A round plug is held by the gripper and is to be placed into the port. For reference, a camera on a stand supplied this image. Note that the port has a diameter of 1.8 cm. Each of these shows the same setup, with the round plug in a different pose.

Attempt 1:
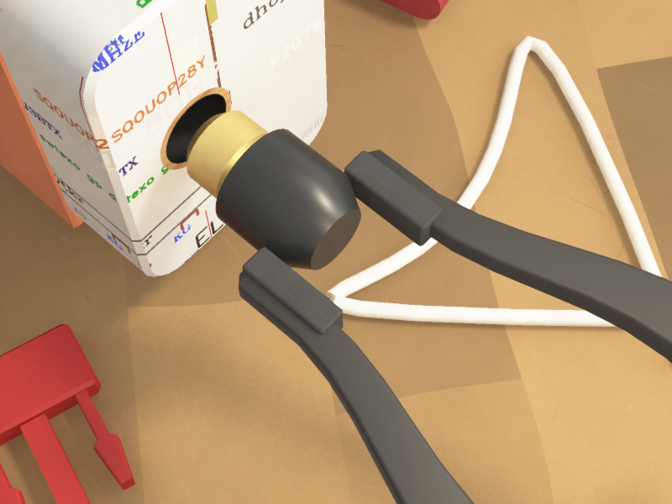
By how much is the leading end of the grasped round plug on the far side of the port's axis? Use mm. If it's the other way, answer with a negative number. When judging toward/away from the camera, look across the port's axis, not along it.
0.0

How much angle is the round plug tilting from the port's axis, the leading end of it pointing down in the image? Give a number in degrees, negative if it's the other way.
0.0

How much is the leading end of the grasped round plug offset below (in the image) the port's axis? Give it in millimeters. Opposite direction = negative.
0.0
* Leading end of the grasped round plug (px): (208,138)
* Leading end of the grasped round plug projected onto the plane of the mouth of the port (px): (196,129)
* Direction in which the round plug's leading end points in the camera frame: [-0.74, -0.59, 0.31]

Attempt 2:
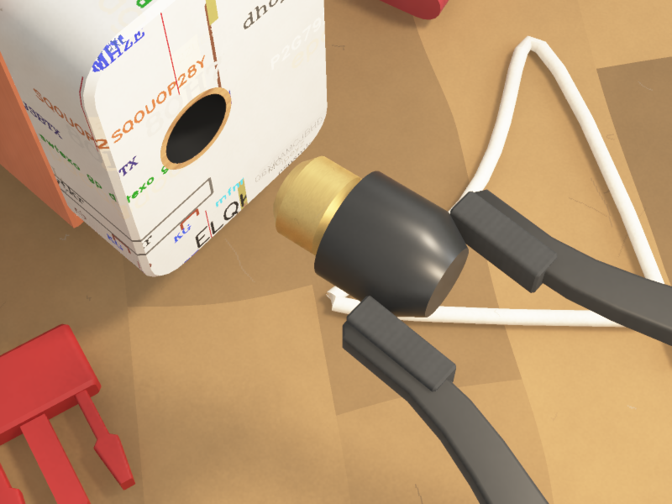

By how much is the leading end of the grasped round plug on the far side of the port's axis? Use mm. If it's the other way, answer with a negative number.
-8.4

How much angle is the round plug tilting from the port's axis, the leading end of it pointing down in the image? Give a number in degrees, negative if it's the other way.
6.6

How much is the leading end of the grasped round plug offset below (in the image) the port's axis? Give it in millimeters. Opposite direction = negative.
-2.5
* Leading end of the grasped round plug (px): (291,188)
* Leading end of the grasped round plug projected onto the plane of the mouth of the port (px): (189,108)
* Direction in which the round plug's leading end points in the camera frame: [-0.82, -0.50, 0.27]

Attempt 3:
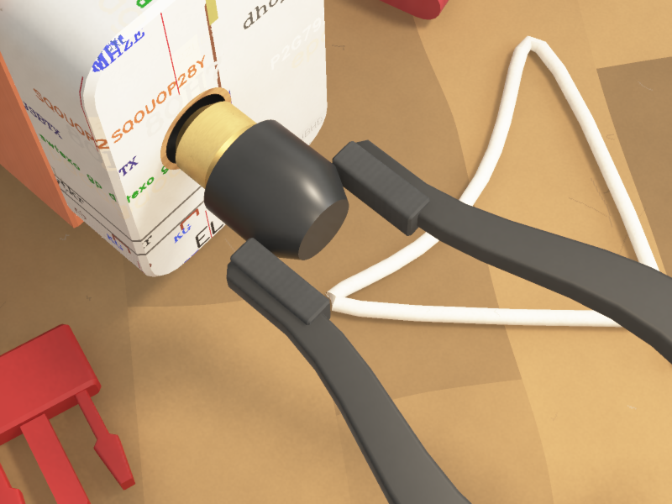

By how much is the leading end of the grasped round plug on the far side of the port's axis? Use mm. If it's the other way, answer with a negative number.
0.0

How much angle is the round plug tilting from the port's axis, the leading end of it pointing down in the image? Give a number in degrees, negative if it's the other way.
0.0

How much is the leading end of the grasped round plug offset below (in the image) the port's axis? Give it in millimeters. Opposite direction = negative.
0.0
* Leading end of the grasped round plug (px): (196,129)
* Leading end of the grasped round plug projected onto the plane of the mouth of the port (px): (196,129)
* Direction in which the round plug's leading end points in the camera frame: [-0.74, -0.59, 0.31]

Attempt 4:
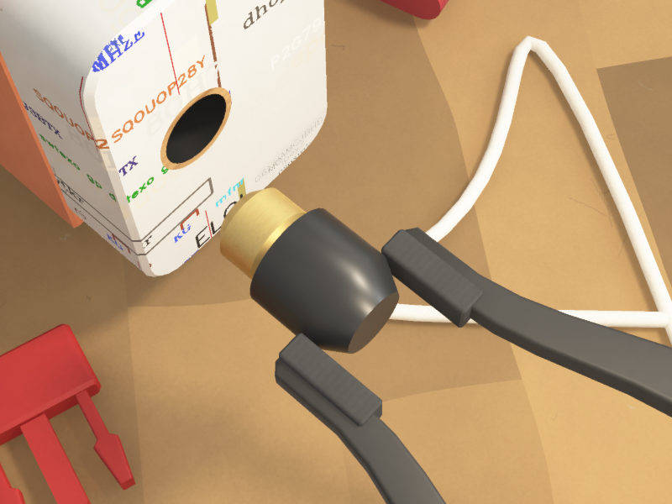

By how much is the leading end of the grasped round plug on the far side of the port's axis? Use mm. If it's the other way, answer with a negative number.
-0.6

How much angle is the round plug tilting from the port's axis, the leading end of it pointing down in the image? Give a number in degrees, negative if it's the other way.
0.0

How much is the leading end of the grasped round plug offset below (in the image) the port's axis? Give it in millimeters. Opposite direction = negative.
8.3
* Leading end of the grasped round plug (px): (241,215)
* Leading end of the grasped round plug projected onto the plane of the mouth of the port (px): (171,158)
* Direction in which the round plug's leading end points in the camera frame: [-0.74, -0.59, 0.31]

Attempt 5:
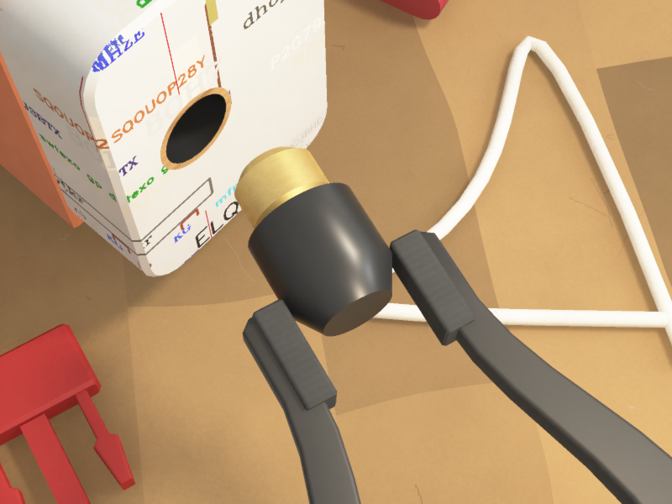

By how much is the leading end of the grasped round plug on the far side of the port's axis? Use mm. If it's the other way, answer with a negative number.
-6.7

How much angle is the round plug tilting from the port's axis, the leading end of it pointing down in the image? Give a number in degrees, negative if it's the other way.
-18.2

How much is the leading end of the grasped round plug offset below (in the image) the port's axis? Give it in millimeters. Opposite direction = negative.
-3.0
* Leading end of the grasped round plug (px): (267,166)
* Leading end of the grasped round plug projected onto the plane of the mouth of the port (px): (193,108)
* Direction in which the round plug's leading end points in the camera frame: [-0.50, -0.79, 0.35]

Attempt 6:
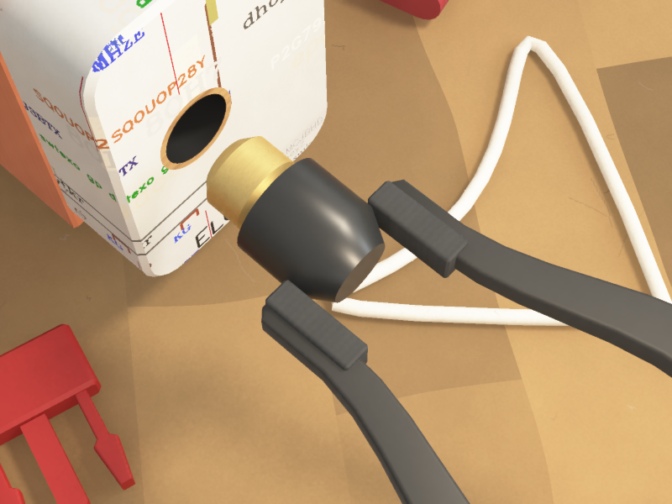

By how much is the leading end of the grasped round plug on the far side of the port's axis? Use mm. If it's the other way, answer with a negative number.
-3.5

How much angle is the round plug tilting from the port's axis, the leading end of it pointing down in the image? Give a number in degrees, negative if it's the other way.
-1.1

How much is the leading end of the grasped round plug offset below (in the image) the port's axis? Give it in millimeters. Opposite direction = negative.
1.5
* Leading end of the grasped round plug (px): (227,162)
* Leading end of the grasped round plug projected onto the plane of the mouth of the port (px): (186,129)
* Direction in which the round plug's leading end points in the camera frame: [-0.75, -0.62, 0.23]

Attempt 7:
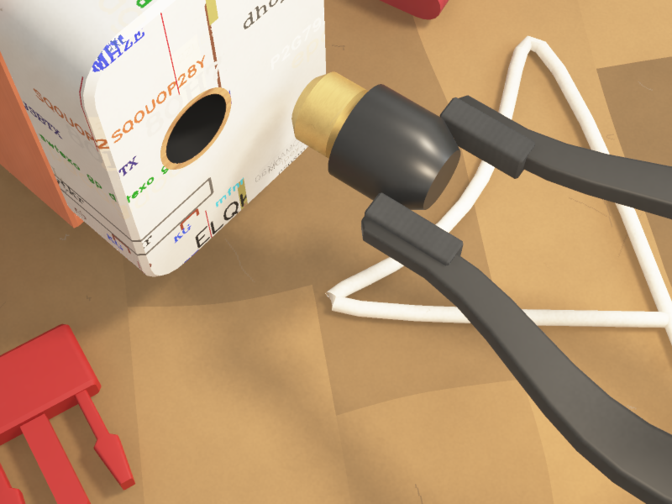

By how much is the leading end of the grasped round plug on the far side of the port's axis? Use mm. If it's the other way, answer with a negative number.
22.9

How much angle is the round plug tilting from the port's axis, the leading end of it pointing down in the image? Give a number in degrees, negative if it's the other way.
6.2

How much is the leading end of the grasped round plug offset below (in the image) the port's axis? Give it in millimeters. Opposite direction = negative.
-20.0
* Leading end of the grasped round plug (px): (307,100)
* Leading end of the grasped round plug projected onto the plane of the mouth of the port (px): (286,85)
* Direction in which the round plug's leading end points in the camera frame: [-0.82, -0.51, 0.25]

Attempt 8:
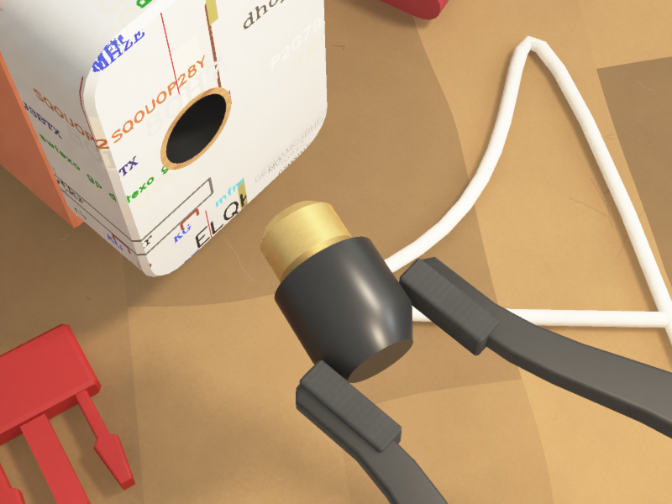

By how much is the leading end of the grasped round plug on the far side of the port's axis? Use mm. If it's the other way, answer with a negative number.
6.8

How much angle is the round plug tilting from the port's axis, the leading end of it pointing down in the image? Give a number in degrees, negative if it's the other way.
-17.5

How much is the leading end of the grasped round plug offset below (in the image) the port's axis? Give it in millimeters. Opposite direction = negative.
2.6
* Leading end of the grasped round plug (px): (290,219)
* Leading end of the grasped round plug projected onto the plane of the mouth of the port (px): (200,147)
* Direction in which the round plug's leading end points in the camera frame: [-0.51, -0.79, 0.34]
